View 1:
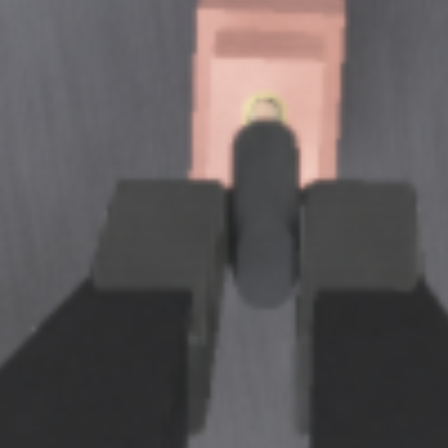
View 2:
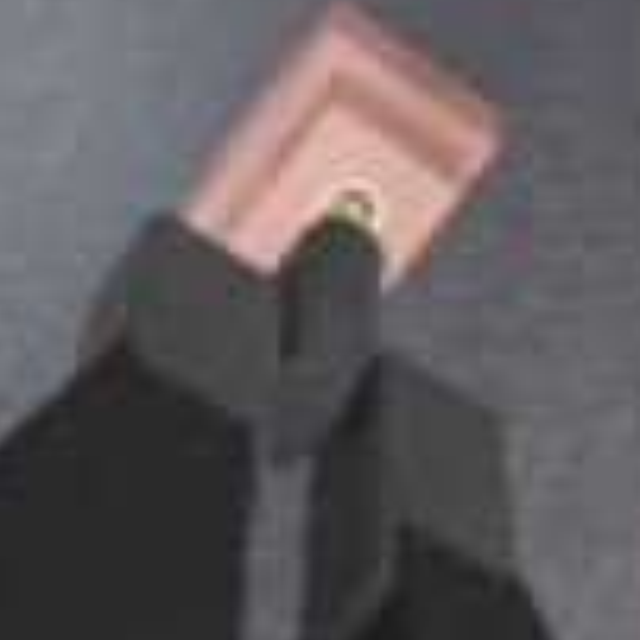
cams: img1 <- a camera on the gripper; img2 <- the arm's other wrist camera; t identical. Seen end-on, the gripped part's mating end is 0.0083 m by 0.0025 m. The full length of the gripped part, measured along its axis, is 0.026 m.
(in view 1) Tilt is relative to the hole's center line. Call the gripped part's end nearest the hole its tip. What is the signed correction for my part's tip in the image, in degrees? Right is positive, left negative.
2.1°
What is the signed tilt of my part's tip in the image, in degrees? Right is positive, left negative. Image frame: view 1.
-2.1°
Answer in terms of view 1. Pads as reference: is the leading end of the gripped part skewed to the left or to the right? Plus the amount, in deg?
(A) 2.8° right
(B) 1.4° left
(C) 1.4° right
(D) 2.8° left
D
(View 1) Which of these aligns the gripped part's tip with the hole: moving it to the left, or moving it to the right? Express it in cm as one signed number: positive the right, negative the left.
-0.01
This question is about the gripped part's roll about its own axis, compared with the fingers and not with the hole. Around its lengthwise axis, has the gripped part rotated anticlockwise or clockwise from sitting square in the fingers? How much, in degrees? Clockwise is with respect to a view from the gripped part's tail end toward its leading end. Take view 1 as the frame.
0.0°
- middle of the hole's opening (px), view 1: (263,139)
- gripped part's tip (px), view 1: (264,139)
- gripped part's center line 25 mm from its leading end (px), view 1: (265,262)
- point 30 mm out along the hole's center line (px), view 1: (251,292)
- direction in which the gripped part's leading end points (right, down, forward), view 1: [-0.07, -0.23, 0.97]
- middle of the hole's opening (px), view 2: (327,240)
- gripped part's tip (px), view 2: (325,244)
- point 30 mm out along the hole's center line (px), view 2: (305,452)
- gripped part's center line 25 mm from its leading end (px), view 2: (293,408)
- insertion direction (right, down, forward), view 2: [-0.01, -0.22, 0.98]
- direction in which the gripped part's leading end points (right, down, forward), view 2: [0.02, -0.20, 0.98]
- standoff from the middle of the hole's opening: 0.04 cm
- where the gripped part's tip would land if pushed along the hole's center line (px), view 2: (325,241)
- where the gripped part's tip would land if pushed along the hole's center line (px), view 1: (264,137)
